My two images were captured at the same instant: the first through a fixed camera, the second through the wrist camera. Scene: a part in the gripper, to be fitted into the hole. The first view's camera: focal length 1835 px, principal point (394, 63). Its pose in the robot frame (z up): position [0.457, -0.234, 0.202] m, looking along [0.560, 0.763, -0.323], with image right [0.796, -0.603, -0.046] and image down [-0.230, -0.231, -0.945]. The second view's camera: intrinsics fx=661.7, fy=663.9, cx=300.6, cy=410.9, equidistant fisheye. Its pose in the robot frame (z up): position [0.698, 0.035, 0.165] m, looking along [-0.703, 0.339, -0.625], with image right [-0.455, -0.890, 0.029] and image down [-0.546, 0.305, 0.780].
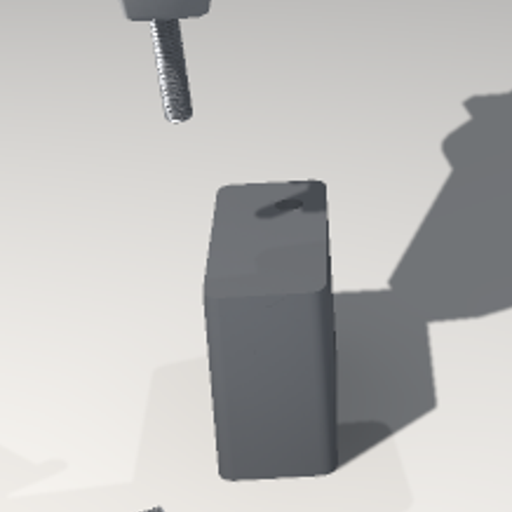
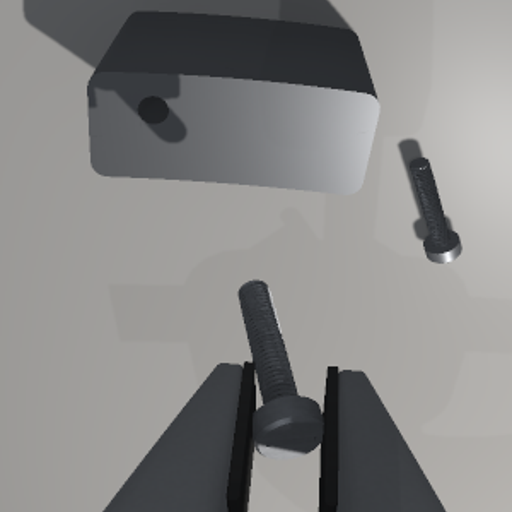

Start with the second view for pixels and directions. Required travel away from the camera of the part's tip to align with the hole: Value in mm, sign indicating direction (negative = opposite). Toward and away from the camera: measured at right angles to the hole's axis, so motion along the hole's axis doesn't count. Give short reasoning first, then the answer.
The second view: tip at (253, 291), hole at (153, 110)
The first view: tip at (178, 115), hole at (288, 204)
Let g be the gap along the axis, d the offset away from the second view's camera, and s the offset to the right in the second view
s ≈ 24.7 mm
In the second view it looks 25.2 mm out along the axis: 0.45 g + 0.87 d - 0.18 s = 25.2
In the first view it looks 19.8 mm out along the axis: 0.92 g + 0.05 d - 0.39 s = 19.8
Solving: g = 31.0 mm, d = 18.0 mm
Final answer: -18.0

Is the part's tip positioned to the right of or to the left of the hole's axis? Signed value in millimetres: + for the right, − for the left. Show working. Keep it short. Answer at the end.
Tip at (253, 291), hole at (153, 110)
Gap along the axis ≈ 30.8 mm
Pushed straight in, it lands at (256, 199)
Its miss has a component of 117.7 px to the right
Scale that way ≈ 4.76 px/mm
Offset = 117.7 / 4.76 = 24.7 mm
Final answer: 24.7

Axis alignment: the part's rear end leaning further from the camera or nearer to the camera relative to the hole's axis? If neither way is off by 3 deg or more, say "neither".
neither
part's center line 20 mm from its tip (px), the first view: (165, 30)
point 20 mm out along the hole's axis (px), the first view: (282, 120)
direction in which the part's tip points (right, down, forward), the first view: [0.07, 0.86, 0.50]
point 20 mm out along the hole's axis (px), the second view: (136, 158)
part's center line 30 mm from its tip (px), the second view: (286, 423)
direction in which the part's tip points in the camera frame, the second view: [-0.22, -0.80, 0.56]
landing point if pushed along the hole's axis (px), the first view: (191, 253)

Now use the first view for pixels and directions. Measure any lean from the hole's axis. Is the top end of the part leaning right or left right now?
Left
